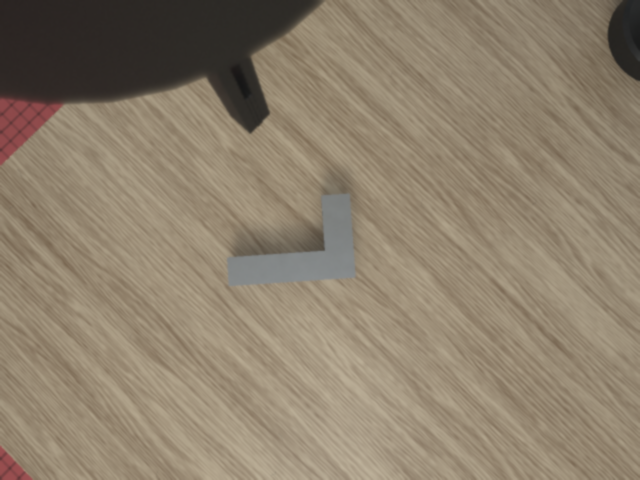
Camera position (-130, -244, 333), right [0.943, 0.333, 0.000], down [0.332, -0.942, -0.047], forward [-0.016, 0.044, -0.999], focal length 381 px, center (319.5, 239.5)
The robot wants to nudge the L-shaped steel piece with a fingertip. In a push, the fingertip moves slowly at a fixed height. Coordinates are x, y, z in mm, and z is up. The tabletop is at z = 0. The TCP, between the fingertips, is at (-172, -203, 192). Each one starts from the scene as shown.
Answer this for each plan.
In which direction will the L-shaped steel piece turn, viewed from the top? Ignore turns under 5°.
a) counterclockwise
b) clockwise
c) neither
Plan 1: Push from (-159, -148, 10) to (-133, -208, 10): b
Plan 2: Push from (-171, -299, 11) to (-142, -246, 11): b
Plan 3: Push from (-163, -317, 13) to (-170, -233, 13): b
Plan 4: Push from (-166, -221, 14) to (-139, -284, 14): a
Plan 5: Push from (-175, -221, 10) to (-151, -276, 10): a
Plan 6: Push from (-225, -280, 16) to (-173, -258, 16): c
